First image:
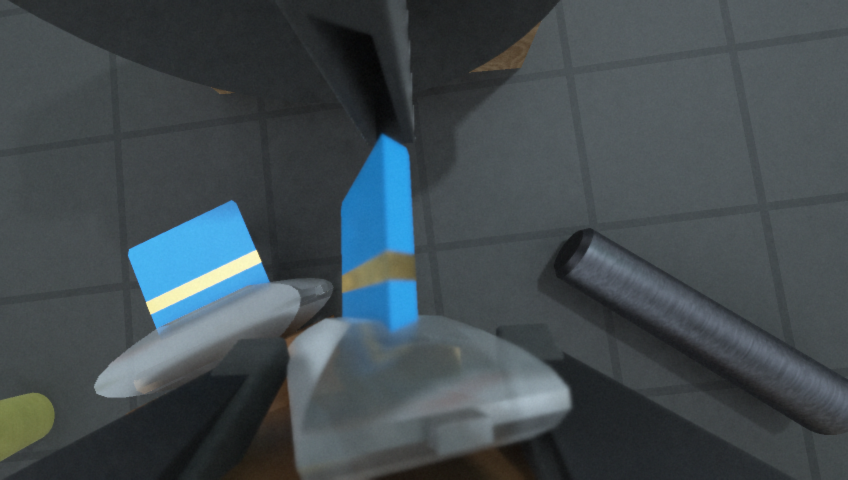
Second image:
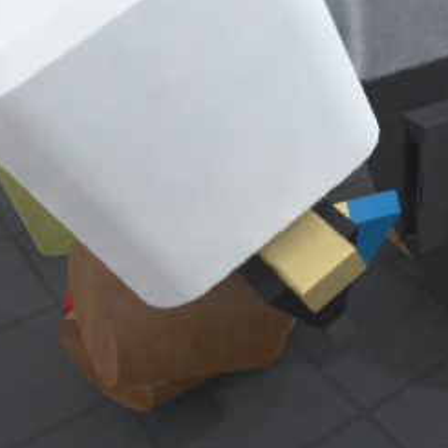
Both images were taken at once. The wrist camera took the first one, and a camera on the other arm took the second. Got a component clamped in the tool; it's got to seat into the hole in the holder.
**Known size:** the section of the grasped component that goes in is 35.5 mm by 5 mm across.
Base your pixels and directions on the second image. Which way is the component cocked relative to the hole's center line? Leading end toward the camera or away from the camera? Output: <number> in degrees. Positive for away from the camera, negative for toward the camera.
5

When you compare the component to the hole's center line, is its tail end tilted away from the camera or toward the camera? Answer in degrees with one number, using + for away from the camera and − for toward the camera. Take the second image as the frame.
-5

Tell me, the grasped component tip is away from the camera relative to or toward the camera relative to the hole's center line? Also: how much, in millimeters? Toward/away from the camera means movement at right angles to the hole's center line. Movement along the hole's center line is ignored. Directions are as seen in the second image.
11.9 mm away

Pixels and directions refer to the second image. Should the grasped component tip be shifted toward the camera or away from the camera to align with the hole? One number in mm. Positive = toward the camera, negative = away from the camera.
11.9

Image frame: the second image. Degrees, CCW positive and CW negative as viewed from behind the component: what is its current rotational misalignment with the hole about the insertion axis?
-25°

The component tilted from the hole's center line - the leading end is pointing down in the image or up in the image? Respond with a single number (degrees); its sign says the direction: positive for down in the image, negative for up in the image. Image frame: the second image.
5

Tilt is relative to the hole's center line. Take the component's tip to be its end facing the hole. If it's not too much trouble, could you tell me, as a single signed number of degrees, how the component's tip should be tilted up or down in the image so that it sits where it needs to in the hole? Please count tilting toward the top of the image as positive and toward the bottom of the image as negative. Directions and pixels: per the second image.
+5°

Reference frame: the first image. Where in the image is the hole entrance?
(372, 99)

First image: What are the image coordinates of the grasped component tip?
(369, 177)

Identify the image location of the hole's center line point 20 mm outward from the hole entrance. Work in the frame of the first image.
(379, 236)

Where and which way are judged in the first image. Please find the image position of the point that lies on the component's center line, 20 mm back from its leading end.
(373, 286)

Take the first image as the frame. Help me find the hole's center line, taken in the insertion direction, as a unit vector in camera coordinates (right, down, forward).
[-0.06, -1.00, 0.07]

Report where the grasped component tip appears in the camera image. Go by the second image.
(378, 234)

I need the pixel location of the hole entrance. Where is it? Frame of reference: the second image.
(410, 188)

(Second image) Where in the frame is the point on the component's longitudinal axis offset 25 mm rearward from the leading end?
(303, 255)

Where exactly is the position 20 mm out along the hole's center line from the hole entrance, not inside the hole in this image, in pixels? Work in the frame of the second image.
(349, 211)

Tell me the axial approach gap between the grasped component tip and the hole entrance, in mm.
8.0

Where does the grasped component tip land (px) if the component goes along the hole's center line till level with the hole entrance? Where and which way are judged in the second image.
(400, 224)

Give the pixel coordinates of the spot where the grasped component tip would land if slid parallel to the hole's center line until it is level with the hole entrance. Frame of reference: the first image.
(367, 135)

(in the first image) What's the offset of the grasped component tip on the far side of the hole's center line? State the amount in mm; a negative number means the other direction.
14.6
